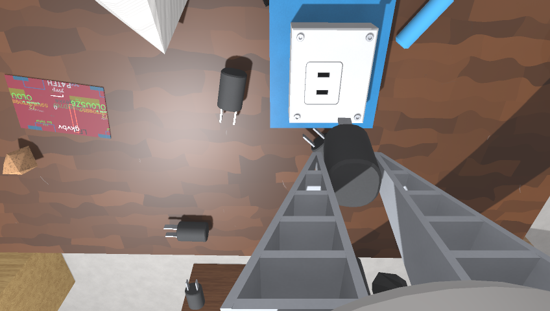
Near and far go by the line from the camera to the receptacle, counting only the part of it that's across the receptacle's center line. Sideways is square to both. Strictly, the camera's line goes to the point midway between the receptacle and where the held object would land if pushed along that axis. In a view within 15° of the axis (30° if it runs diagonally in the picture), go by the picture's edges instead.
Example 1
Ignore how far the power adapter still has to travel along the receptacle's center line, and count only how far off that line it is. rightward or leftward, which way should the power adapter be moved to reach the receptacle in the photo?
leftward
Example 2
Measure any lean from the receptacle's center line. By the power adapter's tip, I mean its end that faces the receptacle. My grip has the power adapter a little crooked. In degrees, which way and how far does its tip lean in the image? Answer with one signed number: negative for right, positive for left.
-4.3°
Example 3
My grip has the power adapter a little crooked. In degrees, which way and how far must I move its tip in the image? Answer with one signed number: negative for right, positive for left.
4.3°
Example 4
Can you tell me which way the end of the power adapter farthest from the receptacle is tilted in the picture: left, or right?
Left
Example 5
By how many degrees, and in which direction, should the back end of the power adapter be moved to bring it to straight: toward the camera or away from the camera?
4.3°, away from the camera
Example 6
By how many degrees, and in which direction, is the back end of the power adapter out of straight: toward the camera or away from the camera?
4.3°, toward the camera
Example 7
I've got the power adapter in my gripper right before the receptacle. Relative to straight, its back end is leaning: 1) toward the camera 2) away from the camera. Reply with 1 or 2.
1
